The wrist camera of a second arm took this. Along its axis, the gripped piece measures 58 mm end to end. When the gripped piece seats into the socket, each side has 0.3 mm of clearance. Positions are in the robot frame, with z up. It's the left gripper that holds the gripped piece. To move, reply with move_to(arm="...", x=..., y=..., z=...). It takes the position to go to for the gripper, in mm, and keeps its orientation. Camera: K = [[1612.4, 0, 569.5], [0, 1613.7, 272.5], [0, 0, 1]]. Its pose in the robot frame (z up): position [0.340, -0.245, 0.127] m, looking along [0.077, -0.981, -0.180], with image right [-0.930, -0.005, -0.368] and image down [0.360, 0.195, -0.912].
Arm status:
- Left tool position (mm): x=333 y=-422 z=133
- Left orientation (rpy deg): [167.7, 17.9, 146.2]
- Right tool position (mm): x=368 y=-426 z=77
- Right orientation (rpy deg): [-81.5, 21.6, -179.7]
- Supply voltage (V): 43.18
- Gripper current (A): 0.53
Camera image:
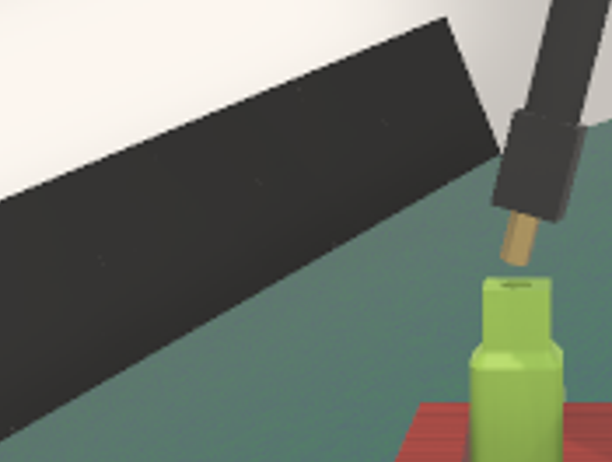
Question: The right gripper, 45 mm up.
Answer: move_to(arm="right", x=368, y=-426, z=122)
